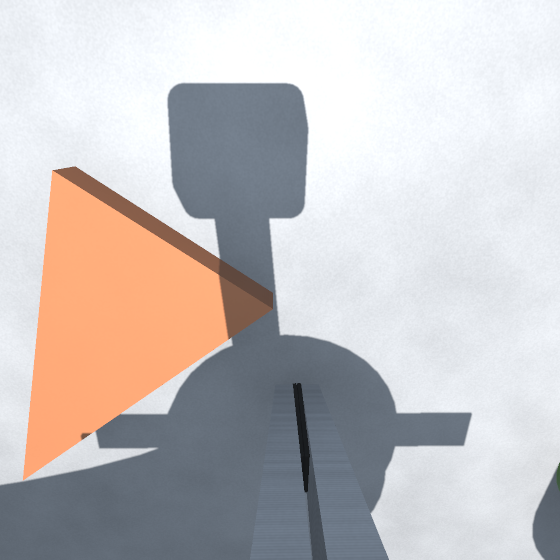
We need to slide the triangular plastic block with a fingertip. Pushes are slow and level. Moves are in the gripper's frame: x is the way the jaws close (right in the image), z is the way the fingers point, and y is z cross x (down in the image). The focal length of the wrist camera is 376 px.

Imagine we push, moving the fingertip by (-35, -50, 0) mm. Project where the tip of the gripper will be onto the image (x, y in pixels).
(191, 270)

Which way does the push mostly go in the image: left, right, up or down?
up

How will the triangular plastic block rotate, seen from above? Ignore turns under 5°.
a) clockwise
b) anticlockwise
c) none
b

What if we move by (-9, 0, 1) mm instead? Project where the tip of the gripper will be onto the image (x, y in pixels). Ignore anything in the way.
(271, 398)
